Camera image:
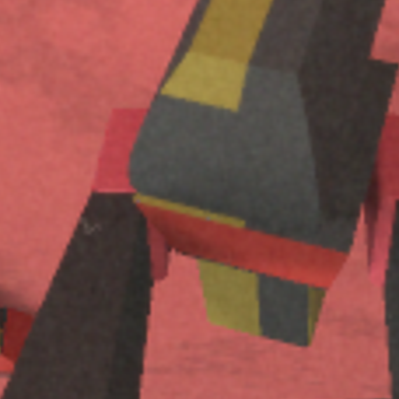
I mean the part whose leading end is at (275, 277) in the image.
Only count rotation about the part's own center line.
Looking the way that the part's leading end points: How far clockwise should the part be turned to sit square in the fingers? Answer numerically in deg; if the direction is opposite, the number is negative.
-14.8
